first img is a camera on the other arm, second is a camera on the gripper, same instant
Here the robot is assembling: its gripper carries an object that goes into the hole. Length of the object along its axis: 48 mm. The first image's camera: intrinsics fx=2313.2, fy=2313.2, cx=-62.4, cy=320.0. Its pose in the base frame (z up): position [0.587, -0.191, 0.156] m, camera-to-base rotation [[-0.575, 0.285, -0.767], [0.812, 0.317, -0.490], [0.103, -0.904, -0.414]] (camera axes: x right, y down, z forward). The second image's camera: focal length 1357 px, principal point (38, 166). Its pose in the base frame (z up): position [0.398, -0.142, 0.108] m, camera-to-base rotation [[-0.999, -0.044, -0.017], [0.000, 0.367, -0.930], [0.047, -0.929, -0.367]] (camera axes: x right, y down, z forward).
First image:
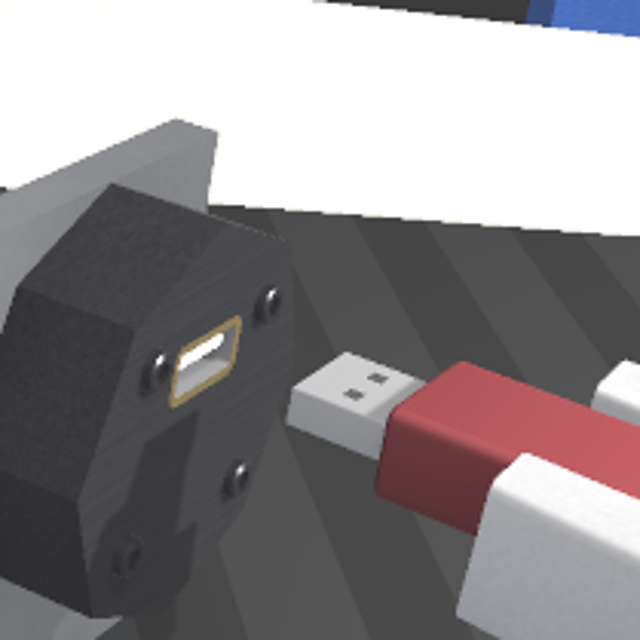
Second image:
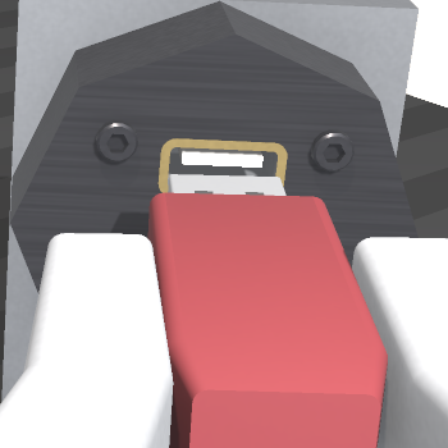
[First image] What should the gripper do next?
Shift the object 1.6 mm toward the bottom of the picture and 3.0 mm to the far side. Then push it straight in.

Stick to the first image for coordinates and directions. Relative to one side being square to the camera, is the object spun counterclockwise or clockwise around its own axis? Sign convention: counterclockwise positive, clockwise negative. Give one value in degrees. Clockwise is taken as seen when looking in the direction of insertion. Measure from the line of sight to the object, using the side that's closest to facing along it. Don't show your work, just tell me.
29
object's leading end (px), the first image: (315, 386)
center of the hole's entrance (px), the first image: (205, 361)
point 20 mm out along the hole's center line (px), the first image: (368, 422)
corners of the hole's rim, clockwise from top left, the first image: (180, 357), (236, 323), (229, 365), (173, 400)
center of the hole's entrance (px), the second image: (222, 170)
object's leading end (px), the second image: (223, 194)
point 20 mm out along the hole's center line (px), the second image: (246, 240)
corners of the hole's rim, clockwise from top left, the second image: (170, 146), (278, 151), (273, 192), (167, 188)
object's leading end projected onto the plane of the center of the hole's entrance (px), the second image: (208, 147)
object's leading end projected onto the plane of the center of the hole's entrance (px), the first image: (200, 344)

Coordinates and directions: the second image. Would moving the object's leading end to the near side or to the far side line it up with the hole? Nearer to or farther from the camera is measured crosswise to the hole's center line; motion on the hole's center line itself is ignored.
far side

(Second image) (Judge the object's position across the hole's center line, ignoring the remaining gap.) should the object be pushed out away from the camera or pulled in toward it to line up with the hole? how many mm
pushed out away from the camera, 3.3 mm
